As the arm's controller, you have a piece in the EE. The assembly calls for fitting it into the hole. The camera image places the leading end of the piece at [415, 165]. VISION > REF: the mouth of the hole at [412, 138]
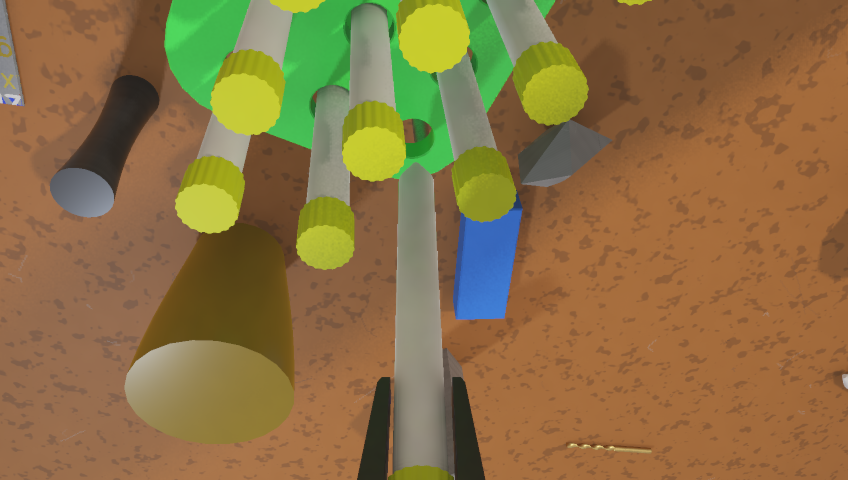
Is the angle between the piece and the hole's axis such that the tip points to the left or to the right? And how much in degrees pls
right, 3.3 degrees
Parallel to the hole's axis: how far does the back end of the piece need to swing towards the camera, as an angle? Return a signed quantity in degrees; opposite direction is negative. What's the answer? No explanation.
-1.0
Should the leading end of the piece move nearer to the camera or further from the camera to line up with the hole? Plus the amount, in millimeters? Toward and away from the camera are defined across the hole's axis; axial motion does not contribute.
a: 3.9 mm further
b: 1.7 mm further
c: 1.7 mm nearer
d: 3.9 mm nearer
d
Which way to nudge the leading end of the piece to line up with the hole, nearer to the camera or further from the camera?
nearer
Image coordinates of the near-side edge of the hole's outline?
[410, 119]
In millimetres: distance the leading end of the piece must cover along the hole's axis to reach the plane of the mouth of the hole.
7.5 mm
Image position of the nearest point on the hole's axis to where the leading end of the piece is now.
[414, 153]
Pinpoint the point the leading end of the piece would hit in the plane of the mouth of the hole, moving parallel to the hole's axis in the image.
[414, 151]
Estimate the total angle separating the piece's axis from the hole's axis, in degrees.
3.4 degrees
